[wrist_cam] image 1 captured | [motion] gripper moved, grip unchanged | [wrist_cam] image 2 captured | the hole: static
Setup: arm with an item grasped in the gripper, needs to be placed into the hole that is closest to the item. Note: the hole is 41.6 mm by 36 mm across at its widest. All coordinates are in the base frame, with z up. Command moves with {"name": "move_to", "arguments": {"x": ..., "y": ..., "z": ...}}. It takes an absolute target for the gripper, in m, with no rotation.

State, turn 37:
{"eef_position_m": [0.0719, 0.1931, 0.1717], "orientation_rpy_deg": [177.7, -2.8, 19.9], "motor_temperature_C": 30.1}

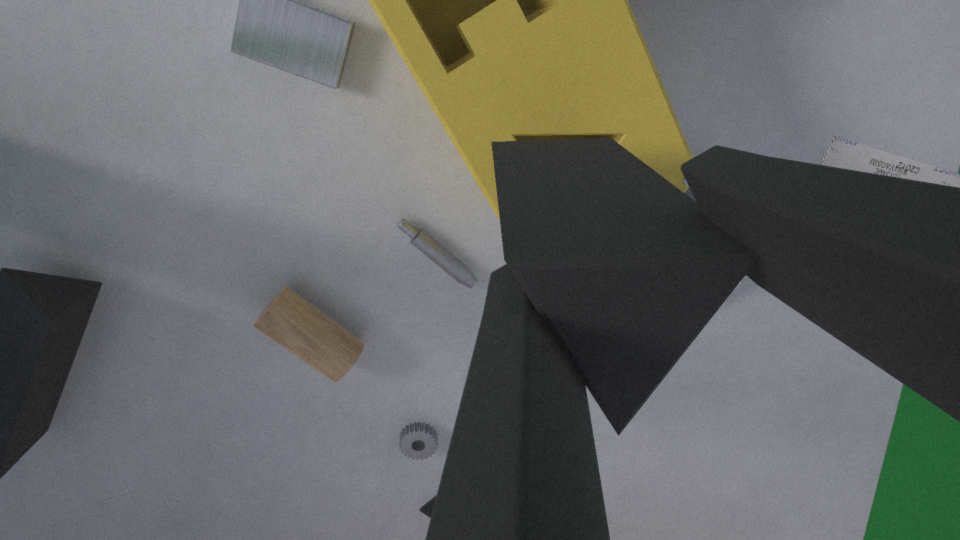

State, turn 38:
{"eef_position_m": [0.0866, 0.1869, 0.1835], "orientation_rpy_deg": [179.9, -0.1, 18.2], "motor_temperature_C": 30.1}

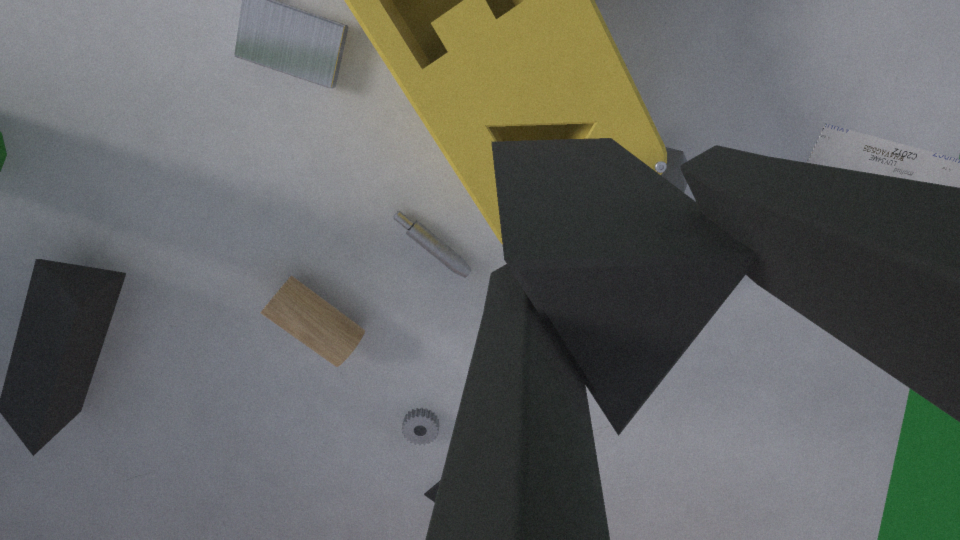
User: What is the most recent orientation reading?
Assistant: [179.9, -0.1, 18.2]

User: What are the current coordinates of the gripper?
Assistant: [0.0866, 0.1869, 0.1835]

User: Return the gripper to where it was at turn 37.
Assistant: {"name": "move_to", "arguments": {"x": 0.0719, "y": 0.1931, "z": 0.1717}}
